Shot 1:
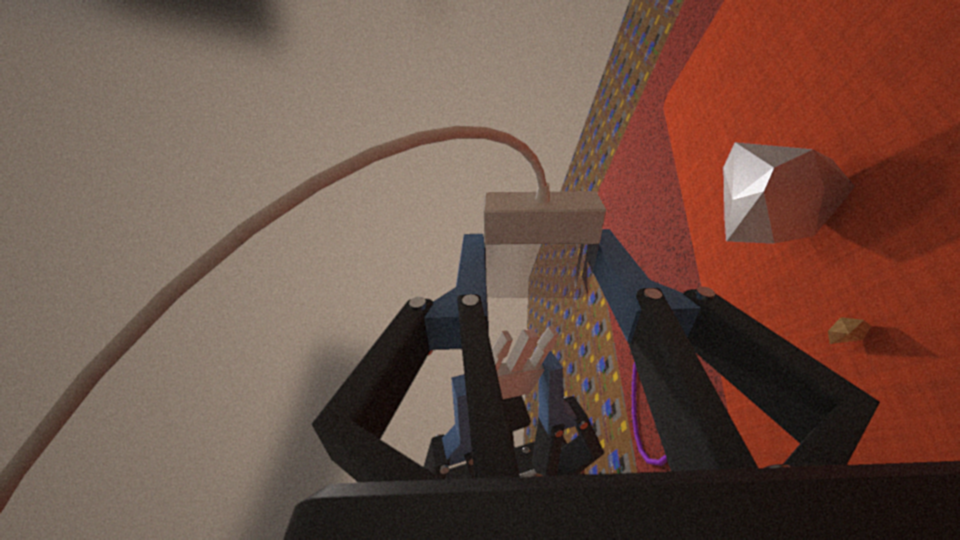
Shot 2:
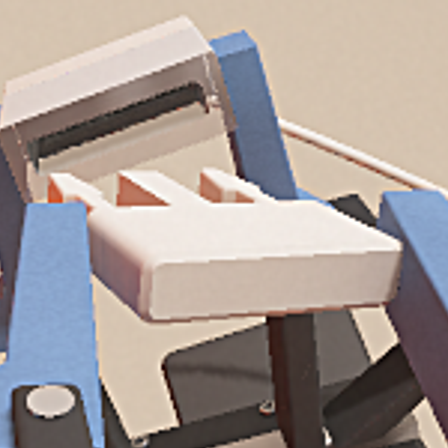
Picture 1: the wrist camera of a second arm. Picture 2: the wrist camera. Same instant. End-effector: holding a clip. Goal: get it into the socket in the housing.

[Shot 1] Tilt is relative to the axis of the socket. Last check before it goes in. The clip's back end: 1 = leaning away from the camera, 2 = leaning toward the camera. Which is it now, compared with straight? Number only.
2

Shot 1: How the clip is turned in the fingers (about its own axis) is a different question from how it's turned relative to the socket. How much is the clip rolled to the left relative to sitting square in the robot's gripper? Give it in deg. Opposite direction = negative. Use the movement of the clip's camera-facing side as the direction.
-5

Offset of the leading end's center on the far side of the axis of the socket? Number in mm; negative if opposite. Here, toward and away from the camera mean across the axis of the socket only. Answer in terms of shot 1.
-3.1

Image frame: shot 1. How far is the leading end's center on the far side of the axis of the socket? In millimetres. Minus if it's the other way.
-3.1

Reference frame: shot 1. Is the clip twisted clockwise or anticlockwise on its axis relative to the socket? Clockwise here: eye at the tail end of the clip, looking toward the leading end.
clockwise

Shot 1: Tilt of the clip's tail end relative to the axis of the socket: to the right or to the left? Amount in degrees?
17° left

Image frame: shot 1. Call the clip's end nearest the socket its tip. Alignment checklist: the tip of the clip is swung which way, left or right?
right

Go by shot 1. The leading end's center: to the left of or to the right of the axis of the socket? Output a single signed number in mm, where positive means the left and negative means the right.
-0.2
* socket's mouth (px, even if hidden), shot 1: (534, 285)
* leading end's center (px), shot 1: (531, 333)
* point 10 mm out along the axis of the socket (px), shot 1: (533, 303)
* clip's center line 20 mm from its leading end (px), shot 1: (516, 361)
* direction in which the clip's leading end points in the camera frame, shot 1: [0.28, -0.79, -0.55]
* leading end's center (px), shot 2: (135, 189)
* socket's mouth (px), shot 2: (117, 129)
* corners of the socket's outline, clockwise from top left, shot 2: (24, 143), (199, 79), (210, 115), (37, 178)
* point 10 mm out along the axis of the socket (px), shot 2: (121, 144)
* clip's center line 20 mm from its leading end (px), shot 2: (189, 224)
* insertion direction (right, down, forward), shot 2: [-0.04, -0.43, 0.90]
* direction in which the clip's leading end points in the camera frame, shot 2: [-0.35, -0.36, 0.86]
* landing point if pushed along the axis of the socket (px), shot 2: (123, 144)
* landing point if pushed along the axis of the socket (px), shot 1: (535, 290)
